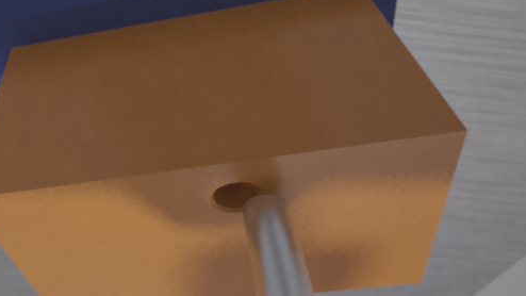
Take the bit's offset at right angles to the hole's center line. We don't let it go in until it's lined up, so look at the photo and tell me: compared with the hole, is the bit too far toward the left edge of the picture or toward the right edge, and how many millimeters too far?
Toward the right edge, 5.3 mm
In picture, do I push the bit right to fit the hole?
No
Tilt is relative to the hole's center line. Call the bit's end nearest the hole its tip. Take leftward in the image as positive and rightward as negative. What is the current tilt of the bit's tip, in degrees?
-2°
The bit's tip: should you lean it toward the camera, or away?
toward
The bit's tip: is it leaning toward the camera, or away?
away
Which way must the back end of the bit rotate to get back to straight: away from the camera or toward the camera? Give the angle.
Away from the camera, 5°
